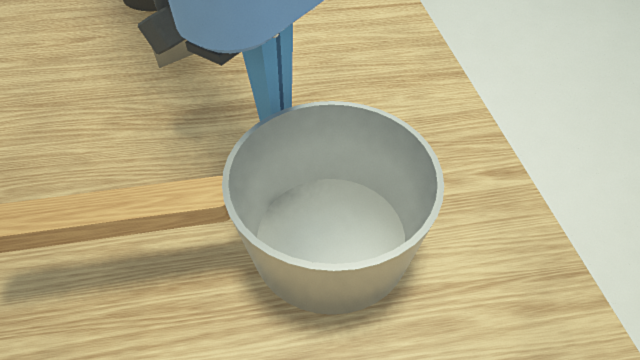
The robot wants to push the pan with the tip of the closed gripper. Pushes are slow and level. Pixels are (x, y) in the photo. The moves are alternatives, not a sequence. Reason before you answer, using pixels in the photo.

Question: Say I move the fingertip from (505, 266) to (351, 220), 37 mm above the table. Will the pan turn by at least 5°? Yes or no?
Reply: Center of mass: (315, 216)
The line of the push goes through the center of mass.
That leaves almost no lever to turn it.
Answer: No

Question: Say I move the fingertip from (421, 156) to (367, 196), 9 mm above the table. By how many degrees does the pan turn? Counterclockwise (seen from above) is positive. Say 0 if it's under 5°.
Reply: Center of mass: (315, 216)
The line of the push goes through the center of mass.
That leaves almost no lever to turn it.
Answer: 0

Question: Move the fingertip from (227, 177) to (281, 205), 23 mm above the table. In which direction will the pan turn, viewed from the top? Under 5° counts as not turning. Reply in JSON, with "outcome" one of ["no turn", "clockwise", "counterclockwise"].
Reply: Center of mass: (315, 216)
The line of the push goes through the center of mass.
That leaves almost no lever to turn it.
Answer: {"outcome": "no turn"}

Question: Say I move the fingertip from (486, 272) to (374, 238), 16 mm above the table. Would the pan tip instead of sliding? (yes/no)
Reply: Center of mass: (315, 216)
The push is 16 mm up, and the edge of the base is 44 mm past the center of mass.
Tipping takes table friction over about 2.8, and most tables have less.
Answer: no
